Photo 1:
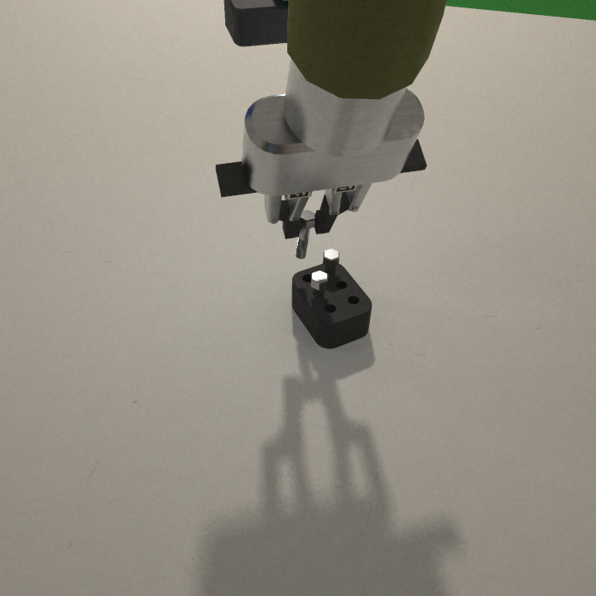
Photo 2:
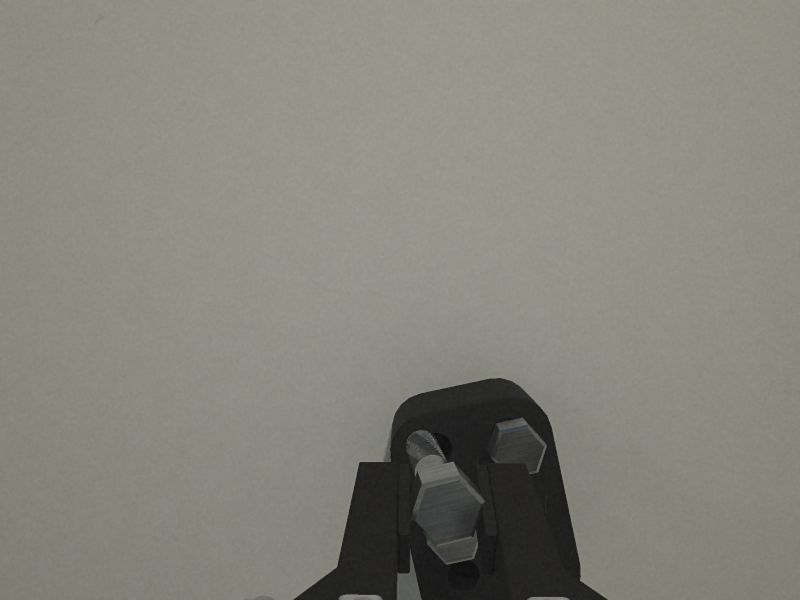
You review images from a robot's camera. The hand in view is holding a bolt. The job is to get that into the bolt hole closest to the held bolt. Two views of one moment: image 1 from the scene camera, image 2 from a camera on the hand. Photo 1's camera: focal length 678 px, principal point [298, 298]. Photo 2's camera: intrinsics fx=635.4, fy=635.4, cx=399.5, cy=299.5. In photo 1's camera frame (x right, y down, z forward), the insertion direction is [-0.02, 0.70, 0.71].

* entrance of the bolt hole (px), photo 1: [307, 278]
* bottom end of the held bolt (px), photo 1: [300, 255]
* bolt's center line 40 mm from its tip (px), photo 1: [307, 215]
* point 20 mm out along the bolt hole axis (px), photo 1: [308, 259]
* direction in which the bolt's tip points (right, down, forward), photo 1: [-0.12, 0.70, 0.71]
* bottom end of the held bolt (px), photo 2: [421, 445]
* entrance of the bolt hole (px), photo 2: [436, 448]
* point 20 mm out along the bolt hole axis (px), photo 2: [440, 472]
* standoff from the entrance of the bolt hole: 19 mm
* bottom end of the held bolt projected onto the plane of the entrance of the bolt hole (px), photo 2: [419, 426]
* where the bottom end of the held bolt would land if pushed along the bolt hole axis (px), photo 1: [299, 273]

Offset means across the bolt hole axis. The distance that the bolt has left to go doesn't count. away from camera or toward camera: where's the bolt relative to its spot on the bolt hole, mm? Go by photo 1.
away from camera, 5 mm

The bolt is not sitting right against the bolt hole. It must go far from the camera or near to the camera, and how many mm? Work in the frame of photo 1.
Near to the camera, by 5 mm.

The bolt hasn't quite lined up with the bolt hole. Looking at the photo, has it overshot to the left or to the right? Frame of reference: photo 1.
It has overshot to the left.

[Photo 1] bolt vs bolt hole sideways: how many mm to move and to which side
6 mm, right

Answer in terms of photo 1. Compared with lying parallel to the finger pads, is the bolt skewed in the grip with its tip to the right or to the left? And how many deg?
left, 5°

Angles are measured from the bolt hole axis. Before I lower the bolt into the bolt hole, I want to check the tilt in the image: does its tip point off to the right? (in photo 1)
No

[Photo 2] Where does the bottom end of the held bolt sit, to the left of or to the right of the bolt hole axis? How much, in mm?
left, 4 mm

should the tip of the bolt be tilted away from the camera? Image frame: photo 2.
yes

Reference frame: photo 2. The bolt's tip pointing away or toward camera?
toward
